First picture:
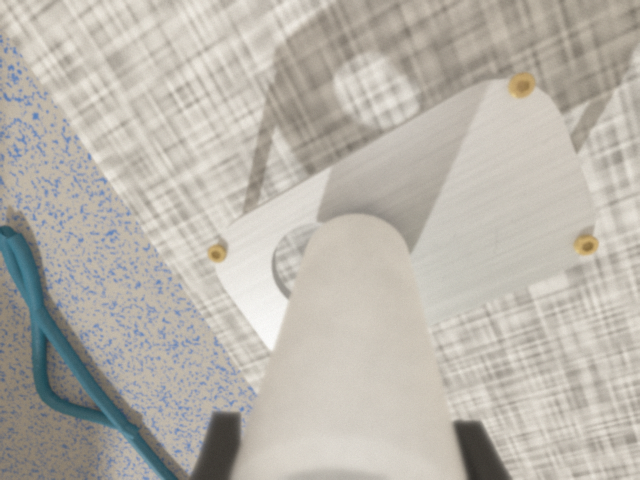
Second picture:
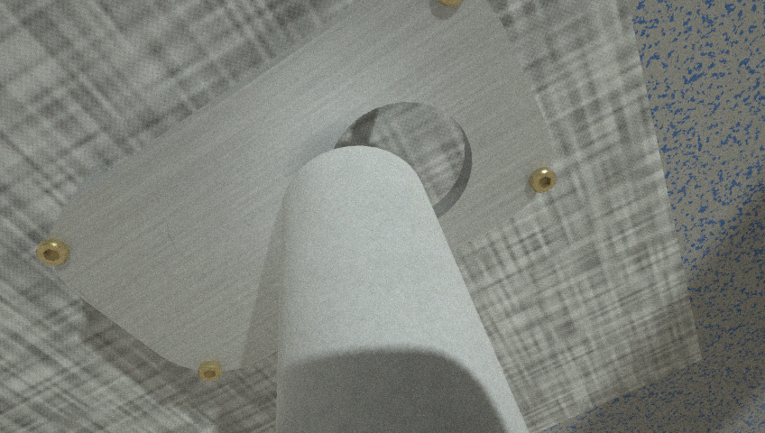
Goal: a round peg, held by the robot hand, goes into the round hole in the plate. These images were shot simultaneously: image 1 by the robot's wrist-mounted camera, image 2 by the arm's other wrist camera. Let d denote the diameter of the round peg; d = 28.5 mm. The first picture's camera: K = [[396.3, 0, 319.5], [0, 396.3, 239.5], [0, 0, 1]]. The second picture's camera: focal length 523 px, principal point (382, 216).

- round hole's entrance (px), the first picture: (321, 270)
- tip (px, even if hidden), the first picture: (356, 260)
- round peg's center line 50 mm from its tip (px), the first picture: (351, 395)
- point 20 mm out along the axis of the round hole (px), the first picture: (312, 307)
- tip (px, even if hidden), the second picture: (354, 206)
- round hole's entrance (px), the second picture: (401, 172)
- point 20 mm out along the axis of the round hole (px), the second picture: (423, 226)
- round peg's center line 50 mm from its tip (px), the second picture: (396, 422)
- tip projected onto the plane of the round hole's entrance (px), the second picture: (352, 198)
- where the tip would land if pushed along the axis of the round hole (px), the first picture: (356, 255)

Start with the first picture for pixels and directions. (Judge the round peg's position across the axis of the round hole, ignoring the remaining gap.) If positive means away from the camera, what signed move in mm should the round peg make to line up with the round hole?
+7 mm

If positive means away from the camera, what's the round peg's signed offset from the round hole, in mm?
-7 mm

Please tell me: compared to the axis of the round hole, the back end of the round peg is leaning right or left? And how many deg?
right, 1°

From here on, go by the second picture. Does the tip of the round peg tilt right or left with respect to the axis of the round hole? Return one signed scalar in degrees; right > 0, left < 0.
+1
